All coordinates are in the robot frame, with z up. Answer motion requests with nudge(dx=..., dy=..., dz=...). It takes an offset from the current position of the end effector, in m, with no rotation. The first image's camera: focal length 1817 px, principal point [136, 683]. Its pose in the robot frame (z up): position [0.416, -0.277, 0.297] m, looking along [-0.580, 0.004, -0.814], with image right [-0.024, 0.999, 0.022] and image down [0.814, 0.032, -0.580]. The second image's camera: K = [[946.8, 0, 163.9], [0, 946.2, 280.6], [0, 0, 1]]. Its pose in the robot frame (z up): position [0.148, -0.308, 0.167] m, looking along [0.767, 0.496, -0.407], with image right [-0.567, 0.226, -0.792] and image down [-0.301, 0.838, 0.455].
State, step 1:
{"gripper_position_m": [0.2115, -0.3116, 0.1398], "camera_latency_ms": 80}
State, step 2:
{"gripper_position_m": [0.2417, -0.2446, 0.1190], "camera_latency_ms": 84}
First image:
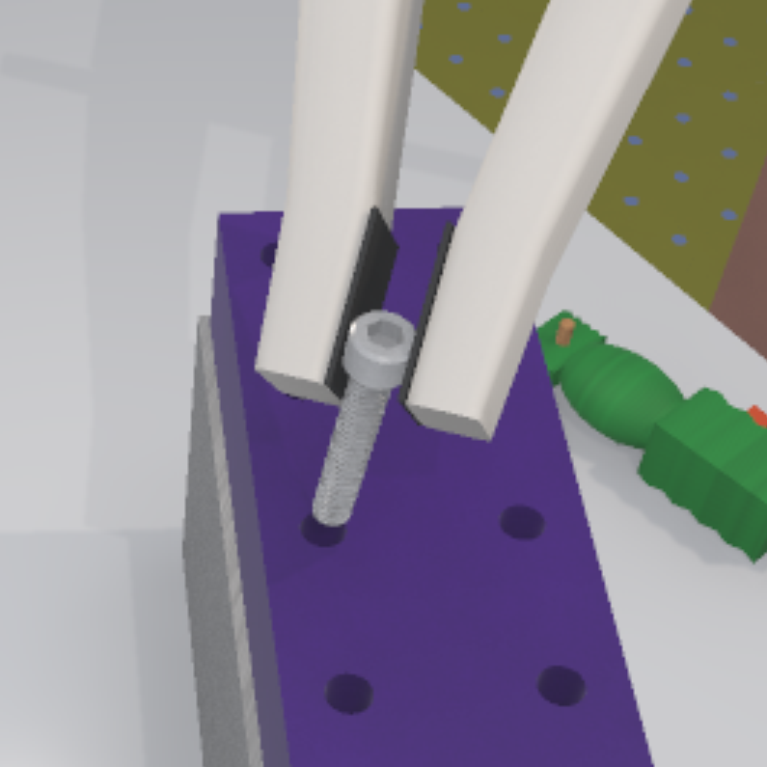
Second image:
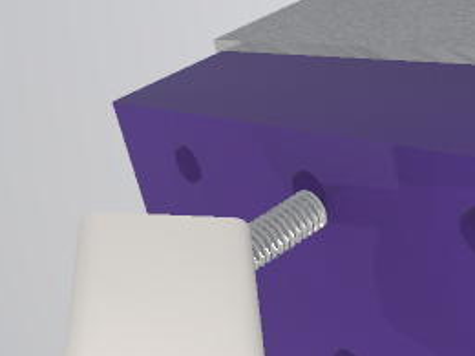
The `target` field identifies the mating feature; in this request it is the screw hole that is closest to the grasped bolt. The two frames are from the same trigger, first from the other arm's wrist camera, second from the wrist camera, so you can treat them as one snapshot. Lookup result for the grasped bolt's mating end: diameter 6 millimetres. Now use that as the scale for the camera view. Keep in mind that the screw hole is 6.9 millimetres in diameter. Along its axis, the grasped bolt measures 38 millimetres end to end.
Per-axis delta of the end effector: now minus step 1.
[0.0302, 0.0670, -0.0208]
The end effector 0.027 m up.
nudge(dx=0.0000, dy=0.0000, dz=0.0270)
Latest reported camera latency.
84 ms
